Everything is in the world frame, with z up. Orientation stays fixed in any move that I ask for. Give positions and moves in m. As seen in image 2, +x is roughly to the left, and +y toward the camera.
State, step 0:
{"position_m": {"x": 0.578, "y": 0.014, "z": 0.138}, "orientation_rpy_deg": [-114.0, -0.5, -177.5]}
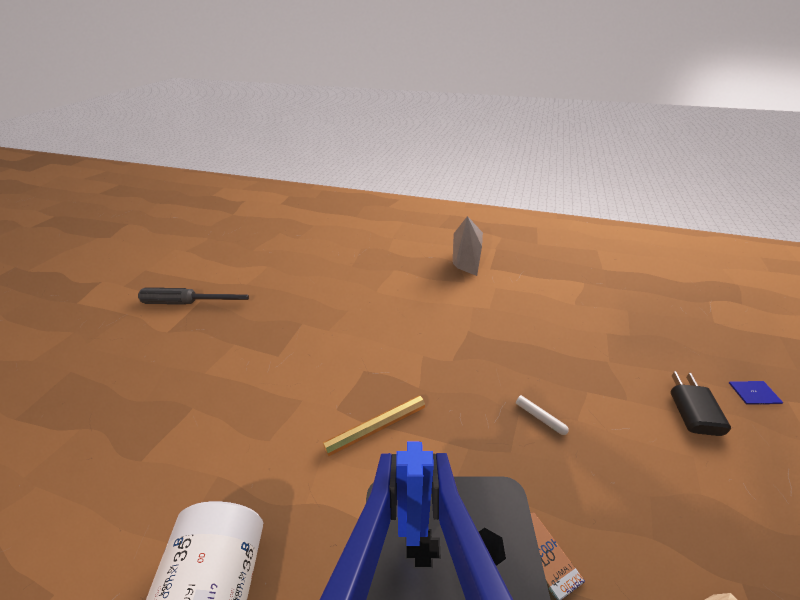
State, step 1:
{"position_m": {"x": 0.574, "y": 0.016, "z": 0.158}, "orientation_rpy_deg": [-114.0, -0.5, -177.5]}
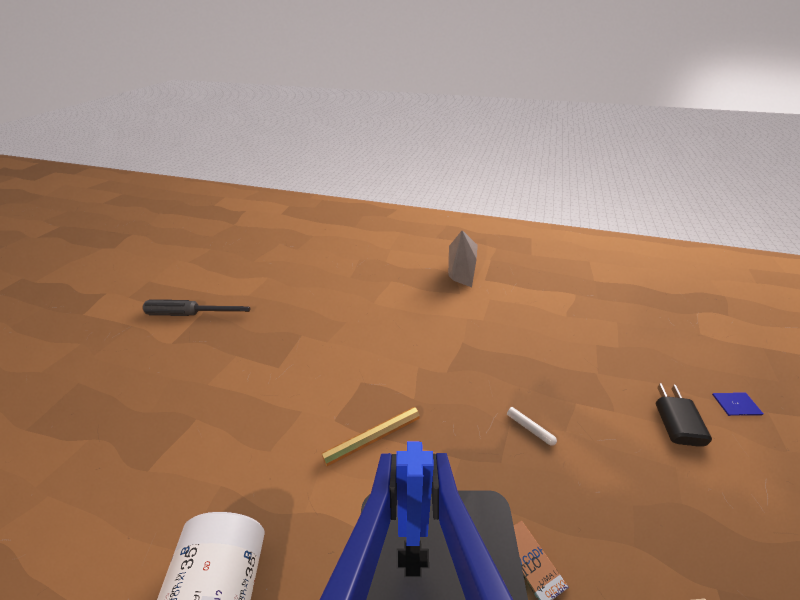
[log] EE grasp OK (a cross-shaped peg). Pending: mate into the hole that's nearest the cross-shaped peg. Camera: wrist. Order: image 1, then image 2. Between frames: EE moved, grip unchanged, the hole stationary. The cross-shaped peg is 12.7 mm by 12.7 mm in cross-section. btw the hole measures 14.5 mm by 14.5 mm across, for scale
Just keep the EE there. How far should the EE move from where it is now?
{"x": 0.000, "y": 0.000, "z": 0.000}
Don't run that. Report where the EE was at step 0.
{"x": 0.578, "y": 0.014, "z": 0.138}
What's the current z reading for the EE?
0.158 m
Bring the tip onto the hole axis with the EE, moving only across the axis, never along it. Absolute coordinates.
{"x": 0.574, "y": 0.017, "z": 0.158}
